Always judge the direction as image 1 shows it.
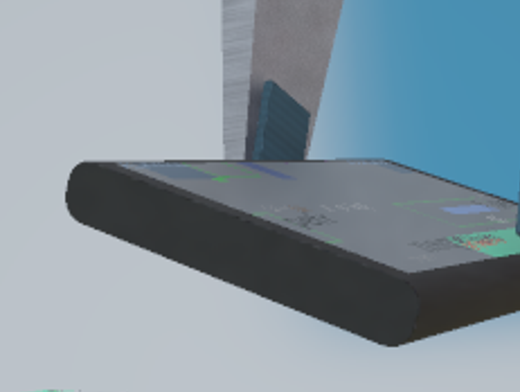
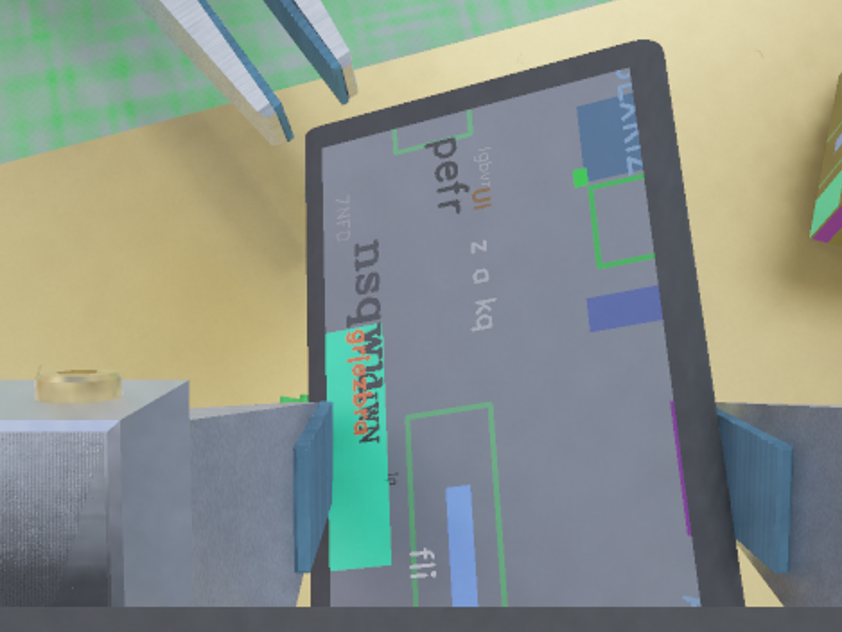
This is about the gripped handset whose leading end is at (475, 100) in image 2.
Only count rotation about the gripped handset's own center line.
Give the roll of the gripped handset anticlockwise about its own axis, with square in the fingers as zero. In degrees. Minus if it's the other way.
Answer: -23
